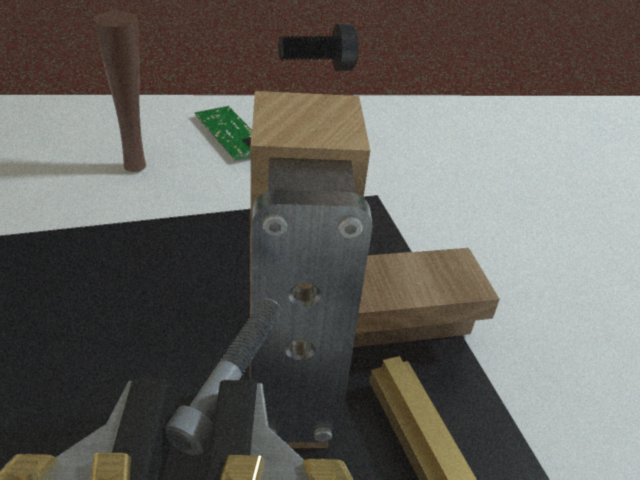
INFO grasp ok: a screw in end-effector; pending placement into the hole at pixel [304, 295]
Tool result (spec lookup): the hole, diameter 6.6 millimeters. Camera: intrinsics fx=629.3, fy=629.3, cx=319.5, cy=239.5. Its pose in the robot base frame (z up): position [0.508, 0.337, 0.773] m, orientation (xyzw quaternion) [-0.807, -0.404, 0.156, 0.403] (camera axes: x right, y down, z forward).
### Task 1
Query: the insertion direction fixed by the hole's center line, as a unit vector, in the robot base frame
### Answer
[-0.81, 0.59, 0.00]
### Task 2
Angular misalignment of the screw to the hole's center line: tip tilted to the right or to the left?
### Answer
right
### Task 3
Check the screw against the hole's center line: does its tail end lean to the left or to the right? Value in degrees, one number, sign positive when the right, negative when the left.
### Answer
-27
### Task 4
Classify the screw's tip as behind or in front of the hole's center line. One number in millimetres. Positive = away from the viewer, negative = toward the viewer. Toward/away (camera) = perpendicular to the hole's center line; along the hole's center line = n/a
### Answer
-5.5
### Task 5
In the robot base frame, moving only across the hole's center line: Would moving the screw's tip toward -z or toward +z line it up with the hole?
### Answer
-z
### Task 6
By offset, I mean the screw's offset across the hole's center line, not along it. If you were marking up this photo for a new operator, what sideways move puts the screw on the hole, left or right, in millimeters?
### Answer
Right, 8.4 mm
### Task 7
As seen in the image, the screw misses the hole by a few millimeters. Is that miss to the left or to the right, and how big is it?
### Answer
To the left, 8.4 mm
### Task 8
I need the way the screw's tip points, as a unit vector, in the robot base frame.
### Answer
[-0.45, 0.88, 0.11]
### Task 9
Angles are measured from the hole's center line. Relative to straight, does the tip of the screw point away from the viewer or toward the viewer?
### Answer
toward
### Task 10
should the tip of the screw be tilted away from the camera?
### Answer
yes
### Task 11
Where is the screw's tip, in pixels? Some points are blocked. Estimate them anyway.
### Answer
[271, 306]
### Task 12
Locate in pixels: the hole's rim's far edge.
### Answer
[304, 304]
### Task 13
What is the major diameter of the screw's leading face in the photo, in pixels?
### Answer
24
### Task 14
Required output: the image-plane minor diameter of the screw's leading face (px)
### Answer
13
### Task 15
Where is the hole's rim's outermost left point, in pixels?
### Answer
[292, 295]
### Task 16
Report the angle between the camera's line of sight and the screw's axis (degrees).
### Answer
56
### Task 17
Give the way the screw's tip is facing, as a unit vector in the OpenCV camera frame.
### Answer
[0.41, -0.63, 0.66]
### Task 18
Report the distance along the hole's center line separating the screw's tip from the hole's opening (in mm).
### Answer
9.5
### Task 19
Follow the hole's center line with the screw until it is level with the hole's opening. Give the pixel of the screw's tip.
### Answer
[272, 280]
